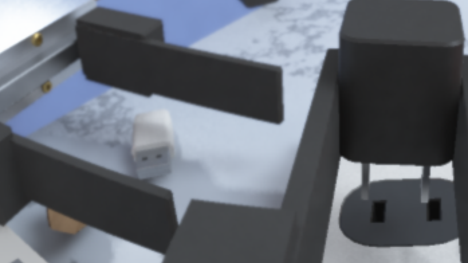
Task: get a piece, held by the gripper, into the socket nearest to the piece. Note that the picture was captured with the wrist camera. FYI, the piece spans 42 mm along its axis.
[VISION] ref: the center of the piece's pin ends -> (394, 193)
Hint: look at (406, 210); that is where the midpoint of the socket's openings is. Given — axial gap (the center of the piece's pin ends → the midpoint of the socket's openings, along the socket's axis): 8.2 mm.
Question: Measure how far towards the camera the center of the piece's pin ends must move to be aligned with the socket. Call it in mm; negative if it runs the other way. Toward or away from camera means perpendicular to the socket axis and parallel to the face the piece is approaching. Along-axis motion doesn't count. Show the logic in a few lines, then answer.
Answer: Leading end at (394, 193), socket at (406, 210)
Gap along the axis ≈ 8.2 mm
Pushed straight in, it lands at (397, 221)
Its miss has a component of 10.0 px closer to the camera
Scale that way ≈ 2.8 px/mm
Offset = 10.0 / 2.8 = 3.6 mm
So: -3.6

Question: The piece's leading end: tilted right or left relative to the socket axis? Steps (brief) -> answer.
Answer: Leading end at (394, 193)
30 mm back along its center line: (400, 73)
If it were straight, that would be at (383, 72)
The difference has a component of 17.0 px right
At about 5.15 px/mm, that's 17.0 / 5.15 = 3.3 mm
Its upper end leans asin(3.3 / 30) = 6° that way, so its leading end points left
So: Left

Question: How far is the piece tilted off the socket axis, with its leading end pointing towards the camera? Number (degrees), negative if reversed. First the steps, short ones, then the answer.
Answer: Leading end at (394, 193)
30 mm back along its center line: (400, 73)
If it were straight, that would be at (383, 72)
The difference has a component of 0.8 px closer to the camera
At about 2.36 px/mm, that's 0.8 / 2.36 = 0.3 mm
Its upper end leans asin(0.3 / 30) = 1° that way, so its leading end points farther from the camera
So: -1

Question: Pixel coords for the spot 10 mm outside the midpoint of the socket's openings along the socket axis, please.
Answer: (403, 176)

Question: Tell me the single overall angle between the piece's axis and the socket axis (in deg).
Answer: 6
